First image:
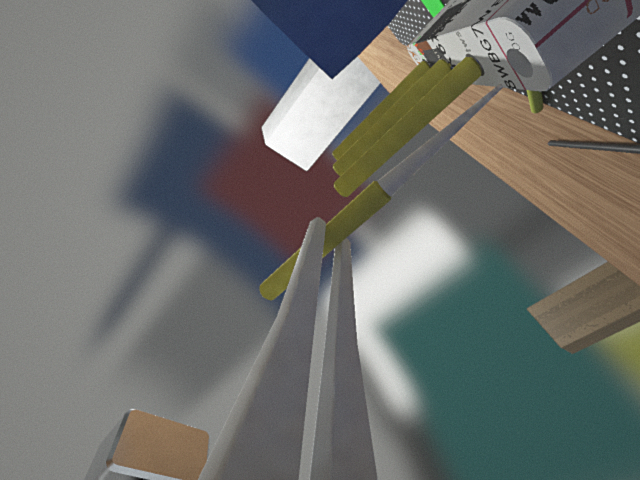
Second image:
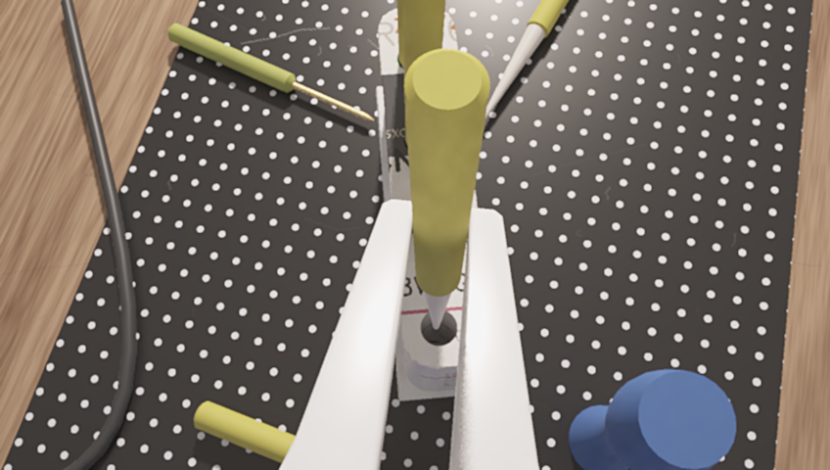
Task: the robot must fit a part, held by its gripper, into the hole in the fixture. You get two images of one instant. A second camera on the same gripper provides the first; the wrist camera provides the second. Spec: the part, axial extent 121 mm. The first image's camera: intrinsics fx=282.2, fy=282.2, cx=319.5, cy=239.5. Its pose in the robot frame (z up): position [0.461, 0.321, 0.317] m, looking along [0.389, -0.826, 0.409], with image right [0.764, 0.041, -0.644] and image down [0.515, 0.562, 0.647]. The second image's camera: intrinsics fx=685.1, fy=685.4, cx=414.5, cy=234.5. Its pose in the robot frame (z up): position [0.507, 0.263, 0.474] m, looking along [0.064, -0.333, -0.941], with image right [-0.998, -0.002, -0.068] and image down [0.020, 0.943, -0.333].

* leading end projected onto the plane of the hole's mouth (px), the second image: (435, 331)
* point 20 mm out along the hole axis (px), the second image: (441, 311)
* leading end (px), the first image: (501, 85)

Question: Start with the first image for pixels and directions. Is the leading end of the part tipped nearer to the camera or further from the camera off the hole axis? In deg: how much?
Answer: nearer, 1°
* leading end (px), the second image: (436, 326)
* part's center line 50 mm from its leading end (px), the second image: (438, 271)
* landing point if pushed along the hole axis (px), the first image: (523, 66)

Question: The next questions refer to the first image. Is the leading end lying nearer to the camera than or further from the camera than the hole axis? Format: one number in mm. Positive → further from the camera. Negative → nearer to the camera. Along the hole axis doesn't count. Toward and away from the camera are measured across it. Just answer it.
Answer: -0.6

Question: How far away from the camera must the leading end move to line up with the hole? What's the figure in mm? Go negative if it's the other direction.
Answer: 0.6
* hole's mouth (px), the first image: (519, 63)
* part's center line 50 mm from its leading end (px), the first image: (378, 194)

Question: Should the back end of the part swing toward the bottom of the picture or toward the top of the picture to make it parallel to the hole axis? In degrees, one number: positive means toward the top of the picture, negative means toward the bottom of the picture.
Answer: 1
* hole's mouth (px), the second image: (439, 327)
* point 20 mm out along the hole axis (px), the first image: (460, 114)

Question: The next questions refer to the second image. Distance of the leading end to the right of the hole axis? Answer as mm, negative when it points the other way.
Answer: -1.1

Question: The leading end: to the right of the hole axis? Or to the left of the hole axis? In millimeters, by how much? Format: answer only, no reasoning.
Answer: left, 1.1 mm
